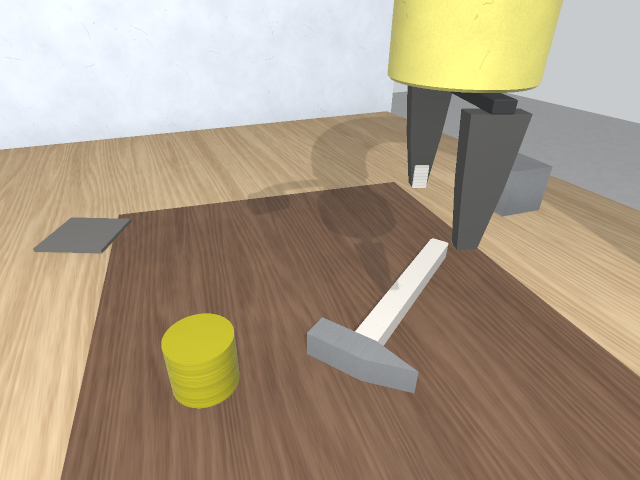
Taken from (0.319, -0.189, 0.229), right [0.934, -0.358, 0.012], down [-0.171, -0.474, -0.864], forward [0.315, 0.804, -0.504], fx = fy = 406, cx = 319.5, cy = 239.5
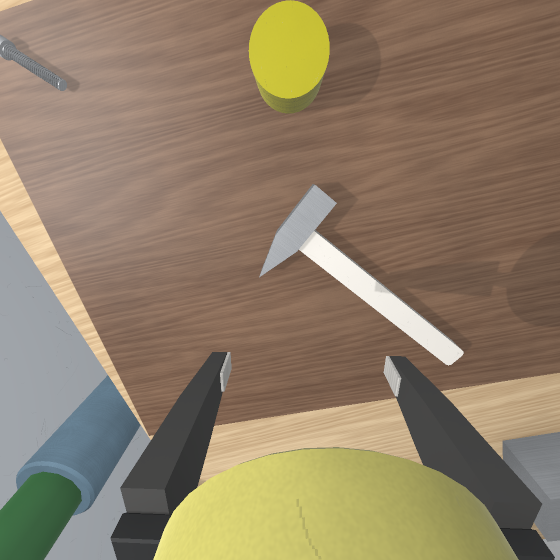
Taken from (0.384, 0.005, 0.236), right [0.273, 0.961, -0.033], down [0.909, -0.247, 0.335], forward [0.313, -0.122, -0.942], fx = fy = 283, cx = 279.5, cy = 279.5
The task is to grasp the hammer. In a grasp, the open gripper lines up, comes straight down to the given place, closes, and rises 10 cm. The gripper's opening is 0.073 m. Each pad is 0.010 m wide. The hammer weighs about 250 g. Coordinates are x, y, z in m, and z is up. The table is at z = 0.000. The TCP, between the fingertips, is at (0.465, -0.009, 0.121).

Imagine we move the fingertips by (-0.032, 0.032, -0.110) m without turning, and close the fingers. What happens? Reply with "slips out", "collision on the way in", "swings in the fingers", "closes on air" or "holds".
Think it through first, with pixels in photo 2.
Open fingertips: (282, 235) and (374, 236)
Their height above the table: 0.011 m
Way in: a finger hits the hammer at (280, 232).
Answer: collision on the way in

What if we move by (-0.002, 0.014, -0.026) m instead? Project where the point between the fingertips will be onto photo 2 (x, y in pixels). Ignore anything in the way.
(327, 324)

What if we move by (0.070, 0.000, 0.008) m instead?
(340, 480)

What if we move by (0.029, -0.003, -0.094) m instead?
(306, 322)

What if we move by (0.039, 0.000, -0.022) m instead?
(321, 393)

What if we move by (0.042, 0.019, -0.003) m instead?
(361, 415)

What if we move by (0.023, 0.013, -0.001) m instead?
(343, 394)

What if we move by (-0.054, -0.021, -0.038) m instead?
(242, 247)

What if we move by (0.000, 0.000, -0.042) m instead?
(303, 320)
